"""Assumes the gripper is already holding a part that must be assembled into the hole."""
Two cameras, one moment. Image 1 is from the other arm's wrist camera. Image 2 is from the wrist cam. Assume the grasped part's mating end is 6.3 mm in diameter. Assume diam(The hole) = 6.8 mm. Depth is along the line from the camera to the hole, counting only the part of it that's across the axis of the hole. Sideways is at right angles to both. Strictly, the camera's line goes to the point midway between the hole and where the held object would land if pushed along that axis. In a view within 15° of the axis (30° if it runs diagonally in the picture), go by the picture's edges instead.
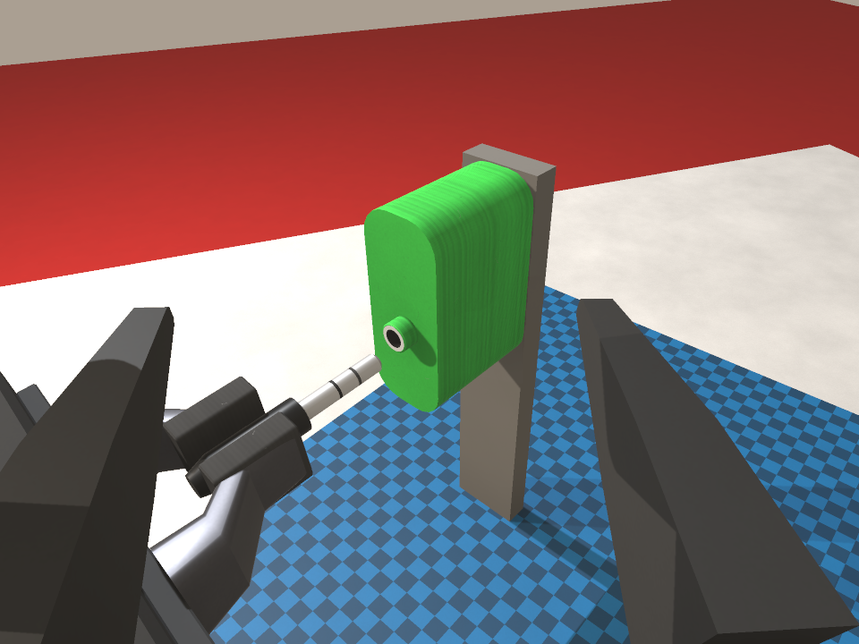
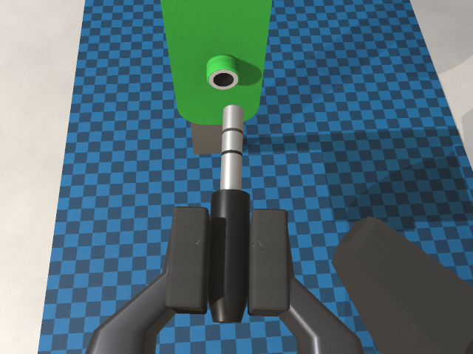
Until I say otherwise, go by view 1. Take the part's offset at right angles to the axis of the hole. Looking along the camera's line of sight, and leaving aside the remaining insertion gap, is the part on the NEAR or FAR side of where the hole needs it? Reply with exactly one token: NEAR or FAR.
NEAR

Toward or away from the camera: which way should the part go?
Away from the camera

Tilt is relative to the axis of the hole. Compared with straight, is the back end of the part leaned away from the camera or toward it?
Away from the camera

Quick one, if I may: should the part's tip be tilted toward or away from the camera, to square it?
Away

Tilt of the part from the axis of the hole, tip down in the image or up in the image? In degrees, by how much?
1° up

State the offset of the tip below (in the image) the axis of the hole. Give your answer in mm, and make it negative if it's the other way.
3

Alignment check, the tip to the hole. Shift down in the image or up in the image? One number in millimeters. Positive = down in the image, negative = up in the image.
-3
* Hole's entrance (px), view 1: [393, 338]
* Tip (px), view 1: [377, 360]
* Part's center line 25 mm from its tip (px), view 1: [313, 404]
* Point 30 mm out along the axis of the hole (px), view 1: [322, 384]
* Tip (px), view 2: [233, 107]
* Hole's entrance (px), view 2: [223, 79]
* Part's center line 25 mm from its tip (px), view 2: [231, 180]
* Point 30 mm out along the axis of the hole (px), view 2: [226, 158]
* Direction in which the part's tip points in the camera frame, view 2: [0.03, -0.93, 0.37]
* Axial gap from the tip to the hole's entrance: 10 mm
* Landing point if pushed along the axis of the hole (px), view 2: [231, 83]
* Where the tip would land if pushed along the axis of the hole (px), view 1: [399, 346]
